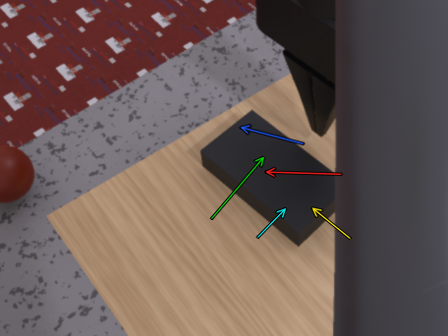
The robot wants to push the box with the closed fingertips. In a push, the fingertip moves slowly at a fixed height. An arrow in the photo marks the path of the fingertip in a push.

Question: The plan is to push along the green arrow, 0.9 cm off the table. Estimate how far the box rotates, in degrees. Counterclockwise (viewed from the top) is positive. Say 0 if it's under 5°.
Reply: -27
